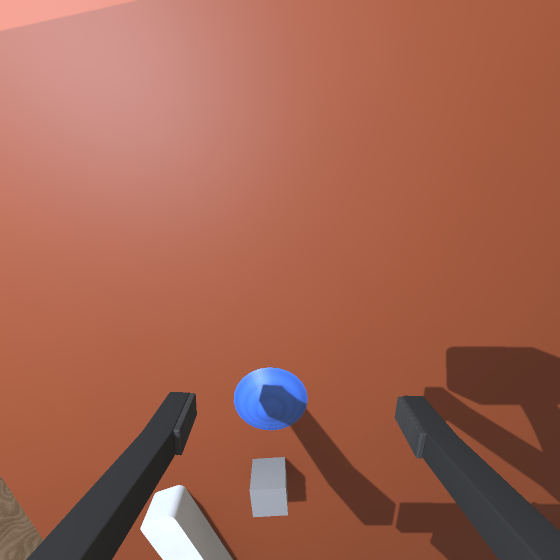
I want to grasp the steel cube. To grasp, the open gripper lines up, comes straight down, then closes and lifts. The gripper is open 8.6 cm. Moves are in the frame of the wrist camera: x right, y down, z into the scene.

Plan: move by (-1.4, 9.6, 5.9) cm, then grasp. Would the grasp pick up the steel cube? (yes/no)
no

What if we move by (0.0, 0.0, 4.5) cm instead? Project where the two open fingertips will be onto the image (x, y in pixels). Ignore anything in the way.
(219, 370) and (364, 372)

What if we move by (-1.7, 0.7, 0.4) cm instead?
(160, 414) and (354, 417)

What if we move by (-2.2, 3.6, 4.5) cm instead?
(181, 431) and (327, 433)
